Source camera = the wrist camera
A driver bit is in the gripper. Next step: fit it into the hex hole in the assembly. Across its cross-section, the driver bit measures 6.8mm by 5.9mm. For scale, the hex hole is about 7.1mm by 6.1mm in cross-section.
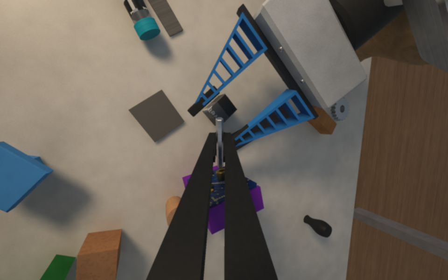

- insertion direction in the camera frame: [0.20, 0.96, 0.19]
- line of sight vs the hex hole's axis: 70°

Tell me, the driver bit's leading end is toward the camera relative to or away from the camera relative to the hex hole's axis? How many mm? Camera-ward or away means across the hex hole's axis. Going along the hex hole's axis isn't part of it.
Unclear from this view: somewhere between 5 mm toward and 8 mm away. A closer look or another angle would help.
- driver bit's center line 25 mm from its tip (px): [220, 146]

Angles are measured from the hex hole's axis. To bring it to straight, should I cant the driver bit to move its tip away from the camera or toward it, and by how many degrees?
Tip toward the camera, 23°

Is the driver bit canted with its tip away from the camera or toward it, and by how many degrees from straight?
Tip away from the camera, 23°
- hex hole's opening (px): [222, 170]
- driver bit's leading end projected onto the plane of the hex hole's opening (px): [221, 169]
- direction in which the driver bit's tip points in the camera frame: [0.00, 0.84, 0.55]
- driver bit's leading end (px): [220, 166]
